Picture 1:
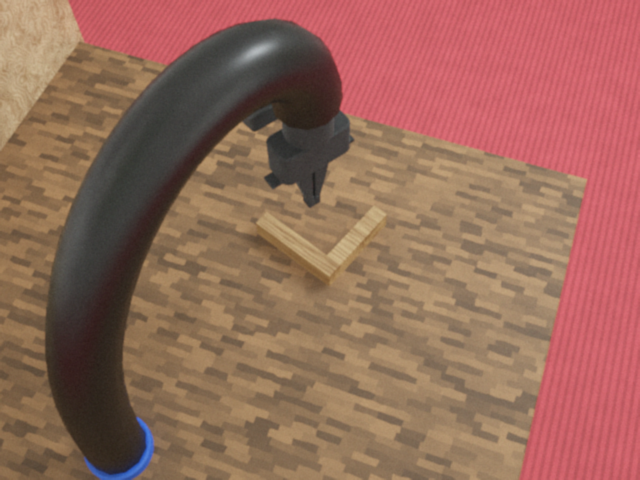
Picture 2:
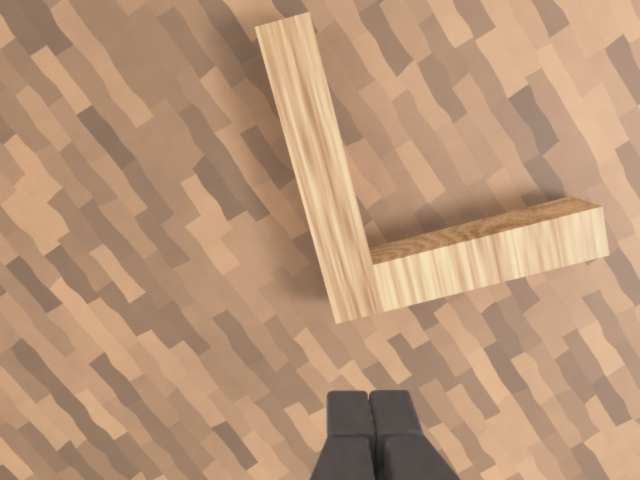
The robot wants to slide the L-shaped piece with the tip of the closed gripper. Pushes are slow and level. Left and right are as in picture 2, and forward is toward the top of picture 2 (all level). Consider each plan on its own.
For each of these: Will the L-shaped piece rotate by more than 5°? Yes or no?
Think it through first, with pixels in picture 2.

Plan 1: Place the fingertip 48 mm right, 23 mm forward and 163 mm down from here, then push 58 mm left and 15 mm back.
Center of mass: [393, 208]
Path: [432, 201] to [315, 231]
Looking along the push, its line passes 1 mm right of the center of mass.
That leaves almost no lever to turn it.
Answer: No

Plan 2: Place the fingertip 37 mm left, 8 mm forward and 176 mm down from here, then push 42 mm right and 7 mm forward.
Center of mass: [393, 208]
Path: [266, 226] to [346, 212]
Looking along the push, its line passes 1 mm left of the center of mass.
That leaves almost no lever to turn it.
Answer: No

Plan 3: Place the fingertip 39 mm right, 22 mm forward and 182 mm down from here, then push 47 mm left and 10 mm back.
Center of mass: [393, 208]
Path: [408, 197] to [319, 216]
Looking along the push, its line passes 2 mm right of the center of mass.
That leaves almost no lever to turn it.
Answer: No
